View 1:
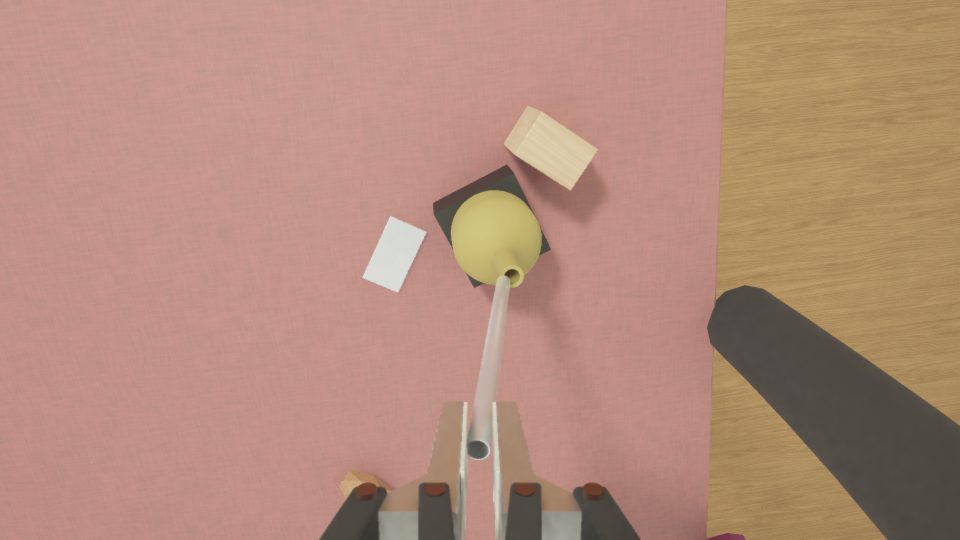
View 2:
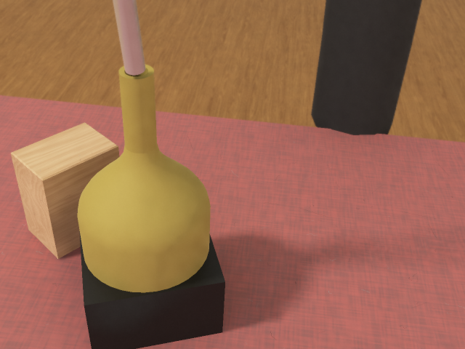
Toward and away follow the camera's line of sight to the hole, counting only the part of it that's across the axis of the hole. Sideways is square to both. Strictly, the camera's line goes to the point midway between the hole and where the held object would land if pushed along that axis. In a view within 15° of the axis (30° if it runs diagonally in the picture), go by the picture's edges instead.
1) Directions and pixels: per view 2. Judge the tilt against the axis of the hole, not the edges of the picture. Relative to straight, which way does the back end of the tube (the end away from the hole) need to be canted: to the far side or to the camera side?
Far side
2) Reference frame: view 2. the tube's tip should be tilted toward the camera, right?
yes
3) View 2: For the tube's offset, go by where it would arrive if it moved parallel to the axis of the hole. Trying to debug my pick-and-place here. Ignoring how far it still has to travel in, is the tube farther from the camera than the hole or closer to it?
Closer
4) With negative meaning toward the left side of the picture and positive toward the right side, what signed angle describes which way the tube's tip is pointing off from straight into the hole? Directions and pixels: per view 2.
+4°
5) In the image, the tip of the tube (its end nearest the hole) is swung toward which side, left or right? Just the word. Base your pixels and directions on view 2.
right
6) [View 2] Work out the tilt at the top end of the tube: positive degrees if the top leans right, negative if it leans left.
-4°
